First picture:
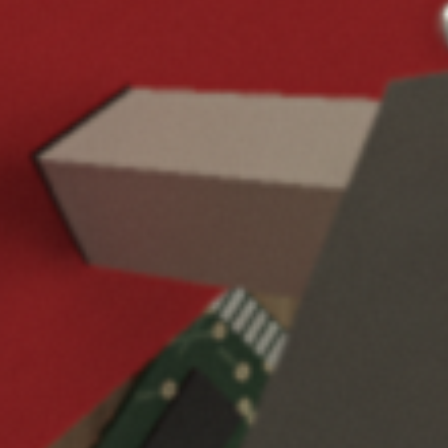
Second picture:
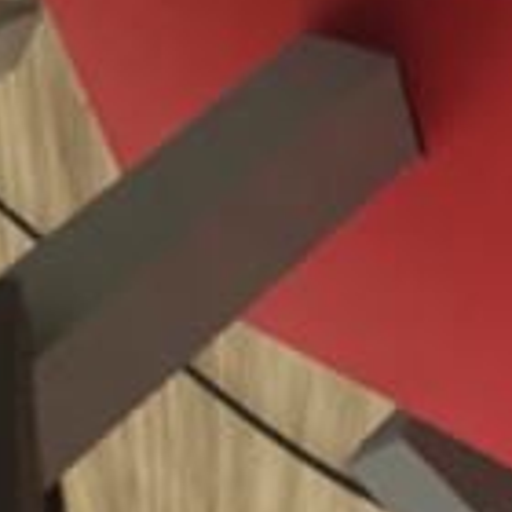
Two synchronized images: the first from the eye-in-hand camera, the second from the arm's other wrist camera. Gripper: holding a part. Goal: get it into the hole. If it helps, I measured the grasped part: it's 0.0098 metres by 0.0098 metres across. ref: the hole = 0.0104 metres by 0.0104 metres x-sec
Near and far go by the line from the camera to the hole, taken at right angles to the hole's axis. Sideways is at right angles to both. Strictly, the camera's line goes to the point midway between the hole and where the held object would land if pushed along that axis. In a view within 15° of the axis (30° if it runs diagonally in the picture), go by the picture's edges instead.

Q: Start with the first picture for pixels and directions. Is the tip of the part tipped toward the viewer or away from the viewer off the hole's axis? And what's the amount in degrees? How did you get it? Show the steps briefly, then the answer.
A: If it were straight, the part would be seen about 34° from end-on
It's seen about 35° from end-on
Its rear end leans 35 - 34 = 1° away from the viewer, so its tip points toward the viewer
Answer: toward, 1°
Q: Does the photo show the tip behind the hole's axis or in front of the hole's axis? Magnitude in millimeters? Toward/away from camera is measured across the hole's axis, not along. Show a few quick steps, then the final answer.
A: The first picture: tip at [111, 175], hole at [107, 173]
The second picture: tip at [360, 93], hole at [364, 92]
Let g be the gap along the axis, d the offset away from the first picture's camera, and s the offset downward in the first picture
s ≈ 0.1 mm
In the first picture it looks 0.3 mm out along the axis: 0.55 g + 0.83 d = 0.3
In the second picture it looks 0.3 mm out along the axis: 0.86 g + 0.1 d - 0.5 s = 0.3
Solving: g = 0.4 mm, d = 0.1 mm
Answer: behind, 0.1 mm
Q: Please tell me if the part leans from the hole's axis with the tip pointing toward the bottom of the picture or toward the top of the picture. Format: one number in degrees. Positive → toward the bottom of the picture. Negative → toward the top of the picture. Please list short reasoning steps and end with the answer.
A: Tip at [111, 175]
20 mm back along its center line: [274, 193]
If it were straight, that would be at [270, 182]
The difference has a component of 10.0 px toward the bottom of the picture
At about 14.28 px/mm, that's 10.0 / 14.28 = 0.7 mm
Its rear end leans asin(0.7 / 20) = 2° that way, so its tip points toward the top of the picture
Answer: -2
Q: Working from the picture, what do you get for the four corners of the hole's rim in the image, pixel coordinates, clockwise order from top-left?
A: [27, 154], [128, 83], [181, 192], [85, 267]
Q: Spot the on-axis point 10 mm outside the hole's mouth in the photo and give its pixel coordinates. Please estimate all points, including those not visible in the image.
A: [182, 177]
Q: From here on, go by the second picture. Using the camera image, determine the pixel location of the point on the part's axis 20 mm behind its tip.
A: [188, 238]
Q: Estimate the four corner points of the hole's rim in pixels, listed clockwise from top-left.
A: [301, 27], [399, 57], [429, 159], [333, 124]
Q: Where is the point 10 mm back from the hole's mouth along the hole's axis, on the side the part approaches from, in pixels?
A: [282, 166]
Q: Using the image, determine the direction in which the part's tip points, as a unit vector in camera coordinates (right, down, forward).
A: [0.74, -0.55, 0.39]
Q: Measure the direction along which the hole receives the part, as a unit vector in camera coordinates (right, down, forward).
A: [0.73, -0.58, 0.37]
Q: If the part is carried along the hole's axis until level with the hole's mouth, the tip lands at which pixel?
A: [363, 90]
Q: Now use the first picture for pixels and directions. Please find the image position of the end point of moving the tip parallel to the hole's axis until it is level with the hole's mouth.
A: [109, 175]
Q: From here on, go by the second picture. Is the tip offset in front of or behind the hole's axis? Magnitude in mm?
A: in front, 0.1 mm
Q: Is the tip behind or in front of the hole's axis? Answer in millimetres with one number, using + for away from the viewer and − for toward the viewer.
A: -0.1
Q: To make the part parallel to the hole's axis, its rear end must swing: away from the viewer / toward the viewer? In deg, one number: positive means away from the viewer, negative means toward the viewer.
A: 2
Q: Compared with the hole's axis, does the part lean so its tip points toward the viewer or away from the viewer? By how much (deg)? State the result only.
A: away, 2°
